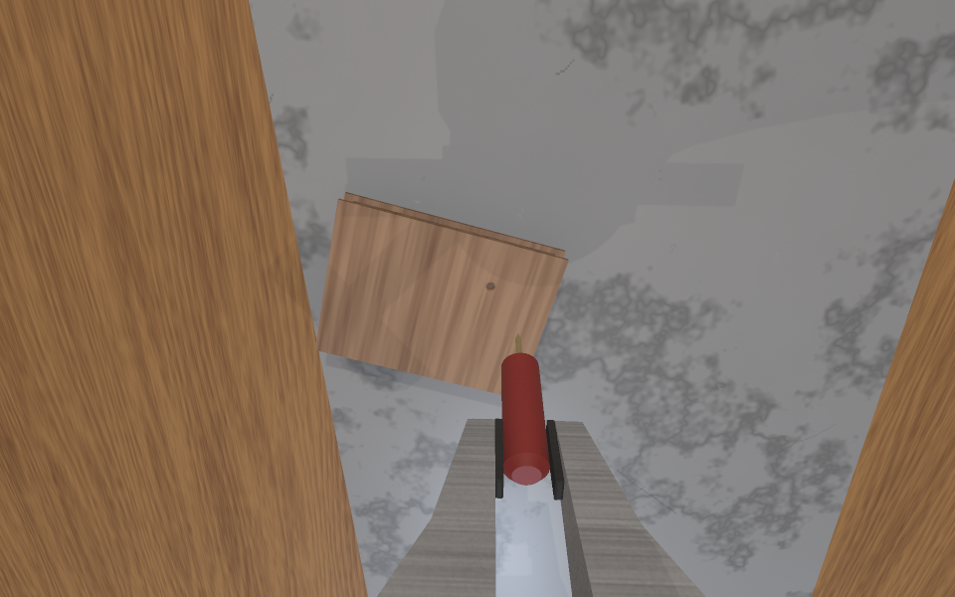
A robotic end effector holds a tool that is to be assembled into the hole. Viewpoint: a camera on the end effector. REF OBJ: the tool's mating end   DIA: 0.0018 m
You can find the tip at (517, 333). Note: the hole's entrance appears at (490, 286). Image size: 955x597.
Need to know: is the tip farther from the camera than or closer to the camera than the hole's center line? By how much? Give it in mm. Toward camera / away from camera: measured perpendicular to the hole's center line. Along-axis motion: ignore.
2 mm farther
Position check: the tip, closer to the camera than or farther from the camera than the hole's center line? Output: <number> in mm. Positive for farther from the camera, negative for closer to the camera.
+2
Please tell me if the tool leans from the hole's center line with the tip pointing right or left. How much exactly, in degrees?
0°
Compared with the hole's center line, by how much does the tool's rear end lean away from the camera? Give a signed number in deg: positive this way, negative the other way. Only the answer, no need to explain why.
+9
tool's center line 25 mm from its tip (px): (521, 390)
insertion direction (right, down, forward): [0.03, -0.42, 0.91]
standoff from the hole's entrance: 34 mm
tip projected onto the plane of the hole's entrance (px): (514, 290)
